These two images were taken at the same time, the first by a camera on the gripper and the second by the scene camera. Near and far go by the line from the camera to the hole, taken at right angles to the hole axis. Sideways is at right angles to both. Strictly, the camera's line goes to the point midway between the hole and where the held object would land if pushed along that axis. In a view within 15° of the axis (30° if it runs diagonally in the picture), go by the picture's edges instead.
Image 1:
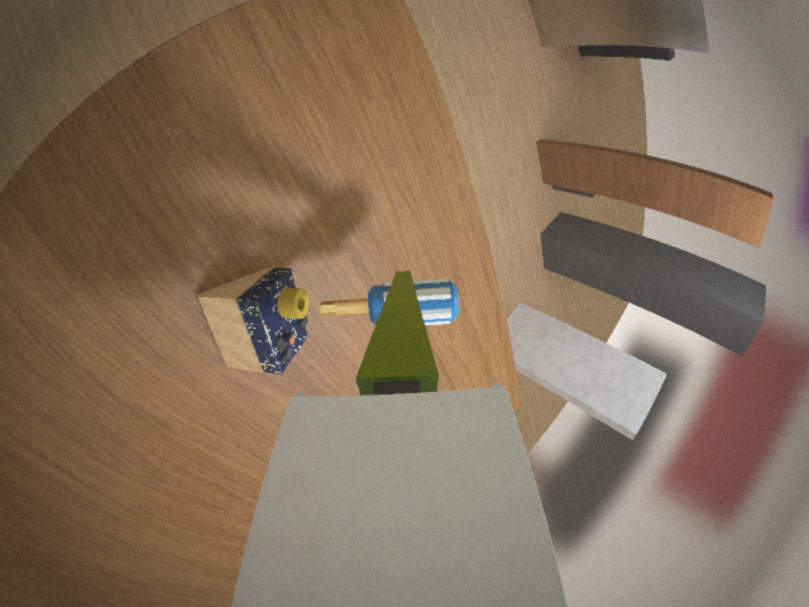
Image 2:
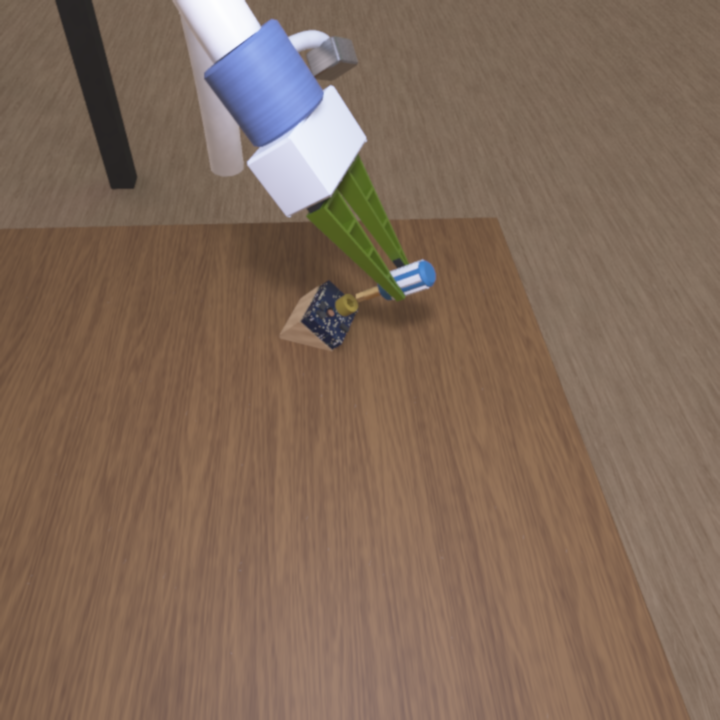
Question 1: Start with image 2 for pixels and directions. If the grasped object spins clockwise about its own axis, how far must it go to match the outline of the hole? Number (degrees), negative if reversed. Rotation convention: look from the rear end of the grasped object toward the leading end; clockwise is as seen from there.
0
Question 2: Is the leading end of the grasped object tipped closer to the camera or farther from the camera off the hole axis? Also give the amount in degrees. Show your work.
Leading end at (358, 298)
50 mm back along its center line: (399, 283)
If it were straight, that would be at (392, 275)
The difference has a component of 2.4 px farther from the camera
At about 0.63 px/mm, that's 2.4 / 0.63 = 3.8 mm
Its rear end leans asin(3.8 / 50) = 4° that way, so its leading end points closer to the camera
Answer: 4° closer
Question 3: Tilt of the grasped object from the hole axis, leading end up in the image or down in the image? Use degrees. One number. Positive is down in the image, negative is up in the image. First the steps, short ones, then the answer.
Leading end at (358, 298)
50 mm back along its center line: (399, 283)
If it were straight, that would be at (392, 275)
The difference has a component of 10.0 px down in the image
At about 1.07 px/mm, that's 10.0 / 1.07 = 9.3 mm
Its rear end leans asin(9.3 / 50) = 11° that way, so its leading end points up in the image
Answer: -11
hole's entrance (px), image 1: (301, 303)
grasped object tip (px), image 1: (321, 309)
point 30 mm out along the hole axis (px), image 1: (344, 305)
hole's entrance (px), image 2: (350, 302)
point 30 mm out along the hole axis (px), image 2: (370, 290)
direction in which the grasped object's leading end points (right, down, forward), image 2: [-0.78, 0.22, 0.59]
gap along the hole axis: 14.1 mm
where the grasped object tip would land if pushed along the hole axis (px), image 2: (349, 303)
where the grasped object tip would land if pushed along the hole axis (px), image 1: (302, 308)
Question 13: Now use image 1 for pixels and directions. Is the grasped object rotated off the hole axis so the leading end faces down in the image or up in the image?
down
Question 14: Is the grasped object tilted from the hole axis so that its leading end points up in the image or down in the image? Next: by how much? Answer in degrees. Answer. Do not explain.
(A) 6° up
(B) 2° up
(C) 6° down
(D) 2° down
C
